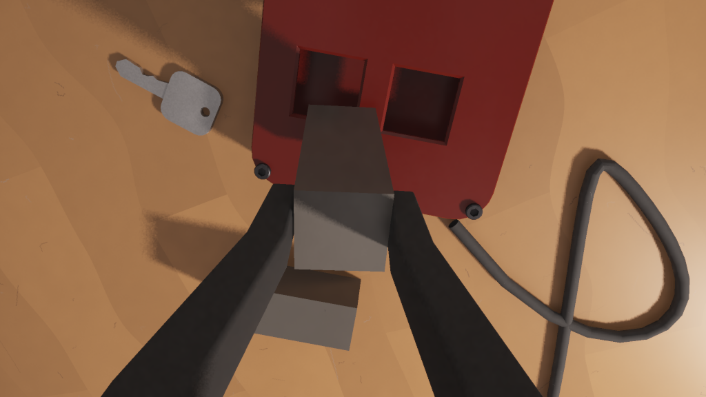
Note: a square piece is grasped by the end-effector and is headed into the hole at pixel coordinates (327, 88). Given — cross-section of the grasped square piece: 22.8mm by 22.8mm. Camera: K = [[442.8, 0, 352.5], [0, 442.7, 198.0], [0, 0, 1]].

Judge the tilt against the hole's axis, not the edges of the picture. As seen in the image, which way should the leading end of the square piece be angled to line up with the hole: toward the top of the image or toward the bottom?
bottom
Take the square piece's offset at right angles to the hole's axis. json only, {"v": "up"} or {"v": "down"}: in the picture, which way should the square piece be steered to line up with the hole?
{"v": "up"}
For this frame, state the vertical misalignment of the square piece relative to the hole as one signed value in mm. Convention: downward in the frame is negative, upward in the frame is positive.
-15.7 mm
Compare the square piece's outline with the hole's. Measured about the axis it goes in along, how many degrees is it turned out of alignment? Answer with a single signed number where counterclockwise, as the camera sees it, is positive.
+5.8 degrees
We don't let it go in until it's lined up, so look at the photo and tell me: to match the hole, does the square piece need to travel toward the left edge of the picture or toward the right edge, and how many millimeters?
Toward the left edge, 5.7 mm
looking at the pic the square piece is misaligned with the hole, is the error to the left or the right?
to the right
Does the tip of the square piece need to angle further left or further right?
Further right
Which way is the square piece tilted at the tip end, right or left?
Left
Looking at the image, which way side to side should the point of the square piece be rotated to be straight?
Right
